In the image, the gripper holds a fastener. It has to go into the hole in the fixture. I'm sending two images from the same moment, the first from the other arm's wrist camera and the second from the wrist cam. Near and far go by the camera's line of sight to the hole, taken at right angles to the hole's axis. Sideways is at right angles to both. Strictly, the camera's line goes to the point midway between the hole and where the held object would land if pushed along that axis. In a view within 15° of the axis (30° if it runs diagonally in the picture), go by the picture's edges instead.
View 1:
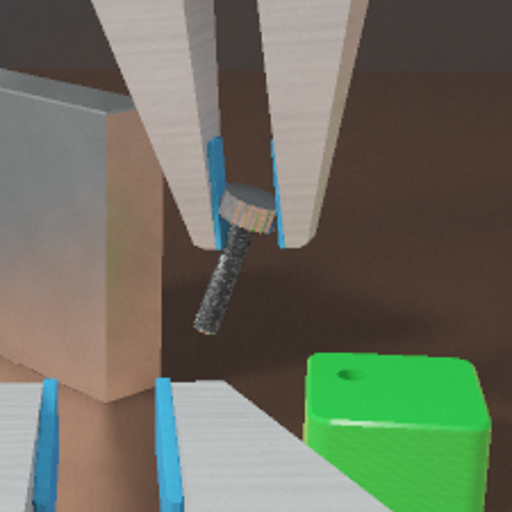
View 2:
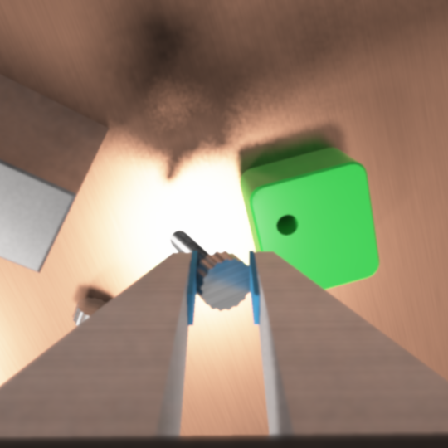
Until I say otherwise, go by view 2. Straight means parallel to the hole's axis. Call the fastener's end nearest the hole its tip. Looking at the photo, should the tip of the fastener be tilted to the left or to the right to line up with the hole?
To the right.
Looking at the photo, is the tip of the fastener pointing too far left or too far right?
It's pointing too far left.
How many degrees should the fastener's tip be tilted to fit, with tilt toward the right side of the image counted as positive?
17°
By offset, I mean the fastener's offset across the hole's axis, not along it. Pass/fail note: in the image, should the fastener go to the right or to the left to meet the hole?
To the right
